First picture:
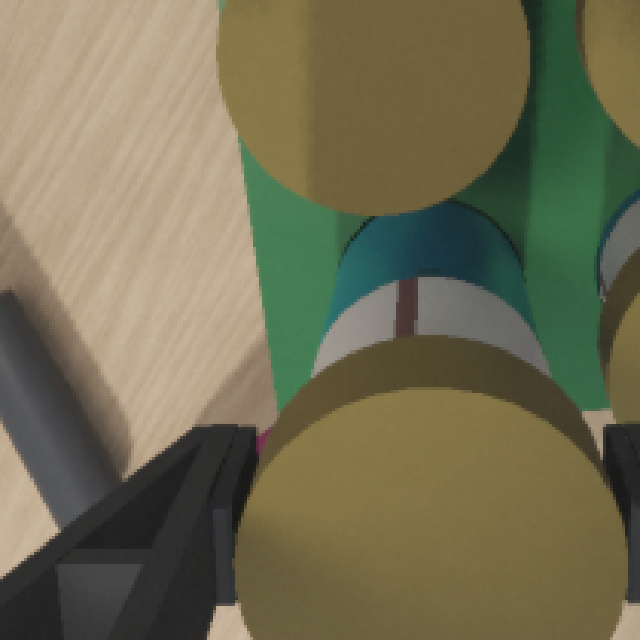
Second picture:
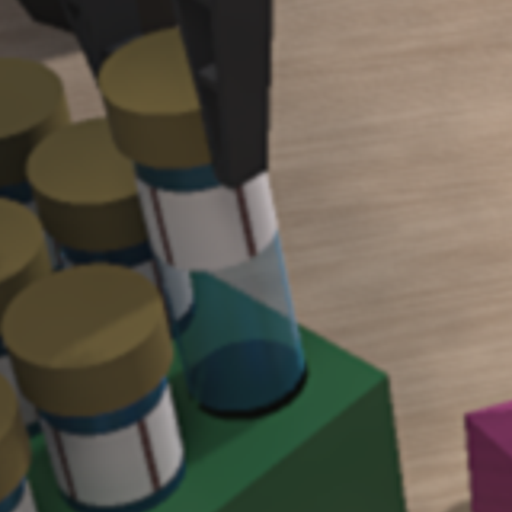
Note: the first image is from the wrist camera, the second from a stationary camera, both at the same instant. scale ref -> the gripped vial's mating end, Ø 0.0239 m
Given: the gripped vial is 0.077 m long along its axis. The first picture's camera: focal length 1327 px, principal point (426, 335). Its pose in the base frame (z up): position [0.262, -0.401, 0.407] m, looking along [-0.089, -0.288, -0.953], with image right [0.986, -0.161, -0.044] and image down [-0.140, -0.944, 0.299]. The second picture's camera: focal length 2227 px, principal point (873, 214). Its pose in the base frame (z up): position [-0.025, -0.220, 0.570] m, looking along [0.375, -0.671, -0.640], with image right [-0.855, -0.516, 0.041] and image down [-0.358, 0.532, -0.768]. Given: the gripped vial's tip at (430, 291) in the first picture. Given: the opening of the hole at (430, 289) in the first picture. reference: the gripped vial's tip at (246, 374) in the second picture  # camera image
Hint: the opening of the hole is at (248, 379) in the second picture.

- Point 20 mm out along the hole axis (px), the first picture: (423, 336)
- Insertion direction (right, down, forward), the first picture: [0.04, -0.30, 0.95]
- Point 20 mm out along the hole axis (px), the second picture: (234, 308)
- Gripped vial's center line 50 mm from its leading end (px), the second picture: (203, 182)
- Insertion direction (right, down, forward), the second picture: [-0.04, 0.77, 0.64]
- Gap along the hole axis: 1.7 mm
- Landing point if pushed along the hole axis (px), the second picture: (247, 380)
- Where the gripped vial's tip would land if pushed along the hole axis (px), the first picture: (430, 288)
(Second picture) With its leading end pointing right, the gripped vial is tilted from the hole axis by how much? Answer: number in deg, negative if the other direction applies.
1
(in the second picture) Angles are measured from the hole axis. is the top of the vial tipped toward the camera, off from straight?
no
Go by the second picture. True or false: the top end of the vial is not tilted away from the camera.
False
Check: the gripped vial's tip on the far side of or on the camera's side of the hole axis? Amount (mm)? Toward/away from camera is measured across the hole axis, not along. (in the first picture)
Camera's side, 0.2 mm
